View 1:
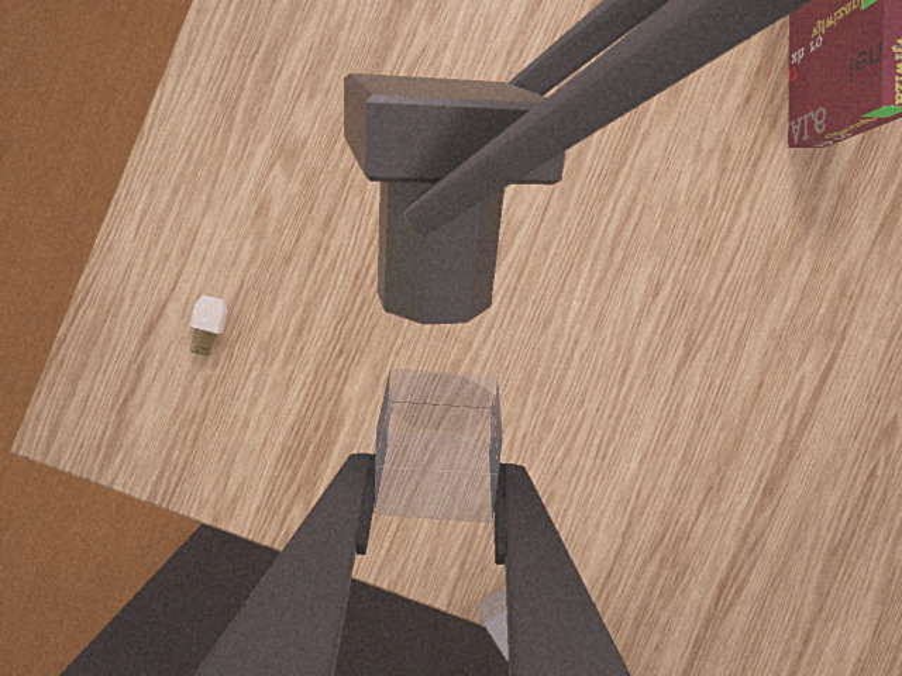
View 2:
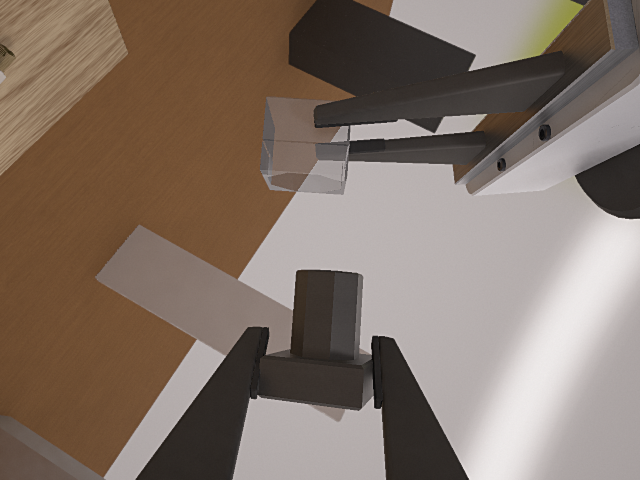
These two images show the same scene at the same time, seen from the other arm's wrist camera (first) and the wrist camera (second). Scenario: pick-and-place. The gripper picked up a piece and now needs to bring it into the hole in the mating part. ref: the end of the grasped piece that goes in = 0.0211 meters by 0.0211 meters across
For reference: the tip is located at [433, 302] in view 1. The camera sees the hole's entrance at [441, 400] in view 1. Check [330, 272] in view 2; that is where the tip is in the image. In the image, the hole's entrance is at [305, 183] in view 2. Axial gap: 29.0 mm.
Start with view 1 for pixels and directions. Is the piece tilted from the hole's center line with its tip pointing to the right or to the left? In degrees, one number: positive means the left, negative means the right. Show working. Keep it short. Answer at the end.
Tip at [433, 302]
30 mm back along its center line: [444, 146]
If it were straight, that would be at [442, 146]
The difference has a component of 1.5 px to the right
At about 5.67 px/mm, that's 1.5 / 5.67 = 0.3 mm
Its back end leans asin(0.3 / 30) = 1° that way, so its tip points to the left
Answer: 1
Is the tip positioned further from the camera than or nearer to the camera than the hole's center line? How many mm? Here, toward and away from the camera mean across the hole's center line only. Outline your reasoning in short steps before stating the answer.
View 1: tip at [433, 302], hole at [441, 400]
View 2: tip at [330, 272], hole at [305, 183]
Let g be the gap along the axis, d the offset away from view 1's camera, and s the offset to the right in view 1
s ≈ -3.2 mm
In view 1 it looks 19.1 mm out along the axis: 0.85 g + 0.53 d + 0.01 s = 19.1
In view 2 it looks 10.5 mm across the axis (right is positive): -1.0 d - 0.07 s = 10.5
Solving: g = 28.9 mm, d = -10.3 mm
Answer: Nearer, 10.3 mm
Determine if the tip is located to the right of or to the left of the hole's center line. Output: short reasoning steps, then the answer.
Tip at [433, 302], hole at [441, 400]
Gap along the axis ≈ 29.0 mm
Pushed straight in, it lands at [425, 424]
Its miss has a component of 14.3 px to the left
Scale that way ≈ 4.46 px/mm
Offset = 14.3 / 4.46 = 3.2 mm
Answer: Left
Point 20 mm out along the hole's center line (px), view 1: [447, 322]
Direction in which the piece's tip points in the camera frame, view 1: [-0.08, 0.89, 0.45]
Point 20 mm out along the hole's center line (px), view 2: [300, 242]
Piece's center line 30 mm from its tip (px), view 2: [324, 364]
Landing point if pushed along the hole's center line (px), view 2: [335, 187]
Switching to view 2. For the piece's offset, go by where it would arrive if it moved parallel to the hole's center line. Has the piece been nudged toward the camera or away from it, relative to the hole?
Away from it
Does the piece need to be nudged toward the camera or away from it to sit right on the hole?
Toward it
